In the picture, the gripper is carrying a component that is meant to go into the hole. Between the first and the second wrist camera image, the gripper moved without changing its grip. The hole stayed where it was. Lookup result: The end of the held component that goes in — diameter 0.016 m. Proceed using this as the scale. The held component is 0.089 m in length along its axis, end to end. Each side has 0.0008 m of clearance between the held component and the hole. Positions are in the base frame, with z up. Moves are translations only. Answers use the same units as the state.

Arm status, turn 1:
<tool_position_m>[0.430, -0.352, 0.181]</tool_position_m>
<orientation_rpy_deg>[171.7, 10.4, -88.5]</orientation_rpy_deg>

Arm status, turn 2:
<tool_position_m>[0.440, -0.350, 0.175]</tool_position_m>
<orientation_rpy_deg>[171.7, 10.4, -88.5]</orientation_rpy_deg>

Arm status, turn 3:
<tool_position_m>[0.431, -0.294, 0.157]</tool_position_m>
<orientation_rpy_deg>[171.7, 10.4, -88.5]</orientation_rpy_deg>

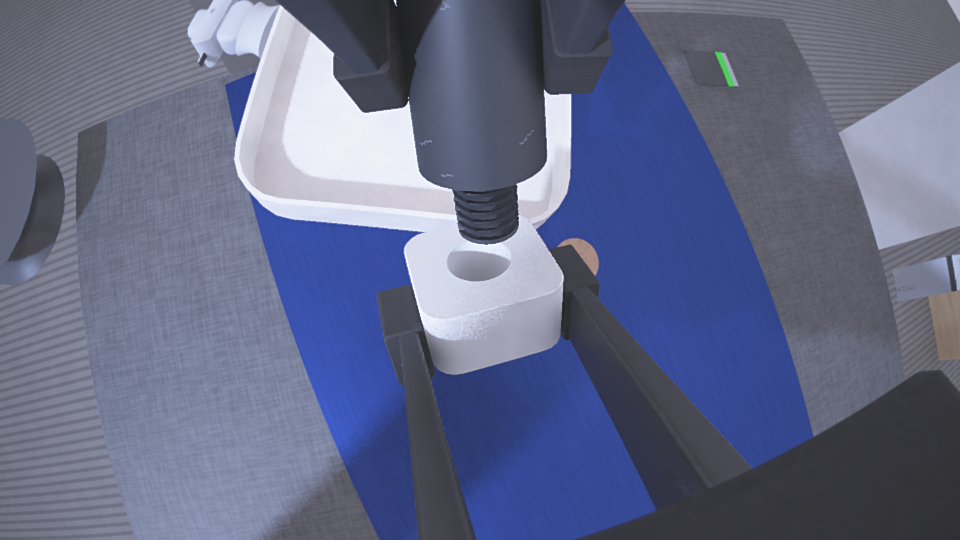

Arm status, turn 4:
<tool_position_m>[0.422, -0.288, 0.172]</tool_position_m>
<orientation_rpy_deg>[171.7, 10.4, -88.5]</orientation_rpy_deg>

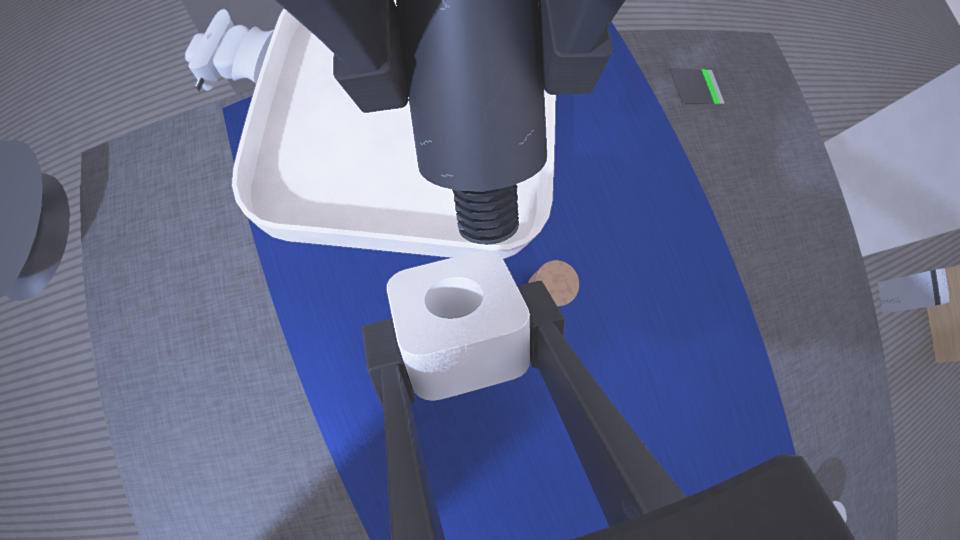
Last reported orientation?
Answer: [171.7, 10.4, -88.5]

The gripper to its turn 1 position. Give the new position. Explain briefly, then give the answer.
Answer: Now at [0.422, -0.288, 0.172]
Move by [0.008, -0.064, 0.009]
x: 0.422 + 0.008 = 0.430
y: -0.288 - 0.064 = -0.352
z: 0.172 + 0.009 = 0.181
Final answer: [0.430, -0.352, 0.181]
